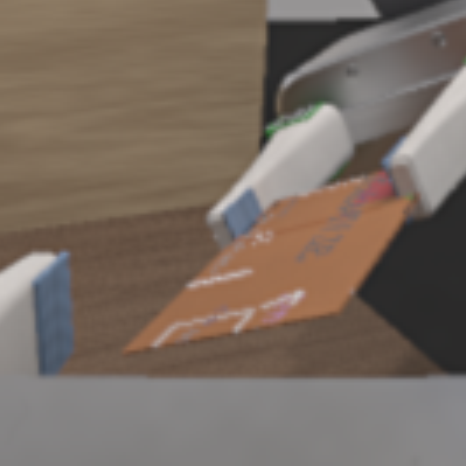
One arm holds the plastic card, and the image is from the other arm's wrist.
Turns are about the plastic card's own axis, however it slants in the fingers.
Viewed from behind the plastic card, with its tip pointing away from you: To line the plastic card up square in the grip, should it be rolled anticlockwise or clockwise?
clockwise

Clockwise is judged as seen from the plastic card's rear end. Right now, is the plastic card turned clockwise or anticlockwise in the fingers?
anticlockwise
